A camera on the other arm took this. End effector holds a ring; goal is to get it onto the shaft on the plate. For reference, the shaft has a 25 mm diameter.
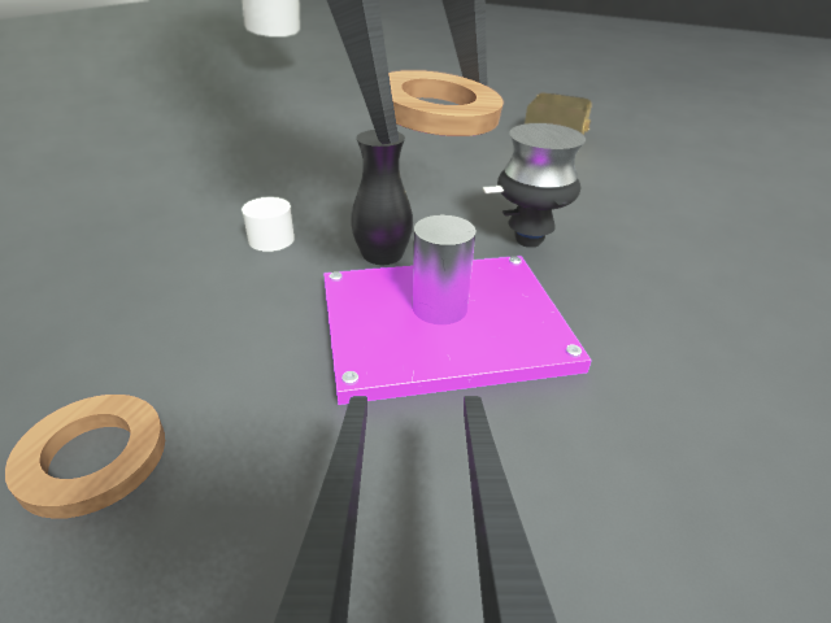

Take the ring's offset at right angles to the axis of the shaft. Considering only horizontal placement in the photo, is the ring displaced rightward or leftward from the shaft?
It's displaced leftward.
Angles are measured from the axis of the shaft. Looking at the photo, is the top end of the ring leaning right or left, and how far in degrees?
Right, 6.2°
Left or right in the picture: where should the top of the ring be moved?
Left
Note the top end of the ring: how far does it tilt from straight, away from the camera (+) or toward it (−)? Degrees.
-2.2°
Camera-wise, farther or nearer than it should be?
Farther
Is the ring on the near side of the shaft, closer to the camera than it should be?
No
